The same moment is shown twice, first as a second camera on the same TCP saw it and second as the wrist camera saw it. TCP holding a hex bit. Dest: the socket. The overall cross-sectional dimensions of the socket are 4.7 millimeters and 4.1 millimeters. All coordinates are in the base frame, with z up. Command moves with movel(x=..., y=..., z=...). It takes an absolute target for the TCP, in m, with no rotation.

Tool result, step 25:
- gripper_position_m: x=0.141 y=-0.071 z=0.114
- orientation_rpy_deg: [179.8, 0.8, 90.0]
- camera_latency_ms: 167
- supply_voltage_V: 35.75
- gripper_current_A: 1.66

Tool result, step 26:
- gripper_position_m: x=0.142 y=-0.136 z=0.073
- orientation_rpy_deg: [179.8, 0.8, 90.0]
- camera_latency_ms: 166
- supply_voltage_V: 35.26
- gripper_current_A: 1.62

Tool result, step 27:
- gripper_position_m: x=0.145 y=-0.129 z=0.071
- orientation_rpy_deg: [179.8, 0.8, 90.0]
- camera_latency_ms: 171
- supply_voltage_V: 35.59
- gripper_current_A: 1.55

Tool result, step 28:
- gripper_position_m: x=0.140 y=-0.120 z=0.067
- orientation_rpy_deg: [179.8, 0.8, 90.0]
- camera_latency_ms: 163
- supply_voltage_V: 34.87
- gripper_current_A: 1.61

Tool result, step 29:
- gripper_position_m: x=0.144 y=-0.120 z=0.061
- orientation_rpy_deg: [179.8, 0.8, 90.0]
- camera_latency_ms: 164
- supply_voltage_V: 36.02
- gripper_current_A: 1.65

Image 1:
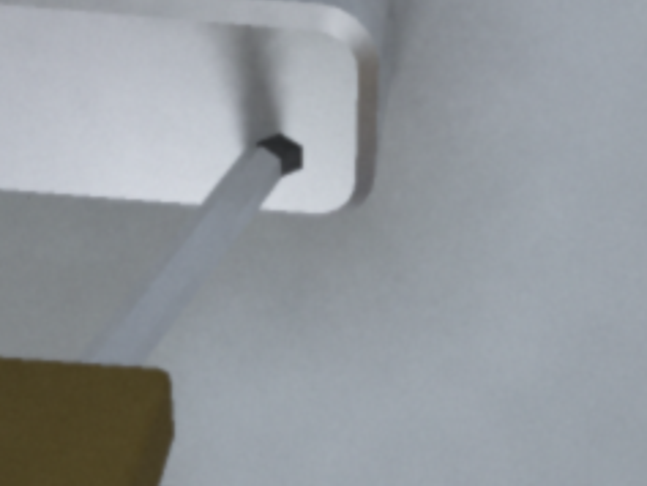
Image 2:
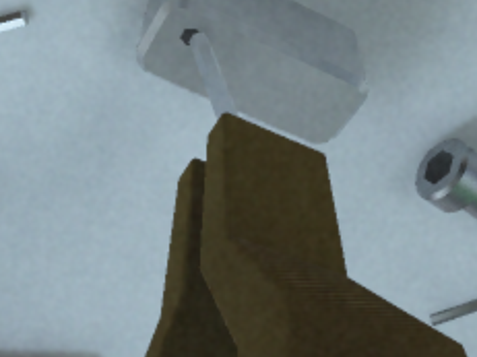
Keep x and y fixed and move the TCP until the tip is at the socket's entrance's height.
movel(x=0.144, y=-0.120, z=0.060)

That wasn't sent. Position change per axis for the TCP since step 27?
x=-0.001 y=0.009 z=-0.010
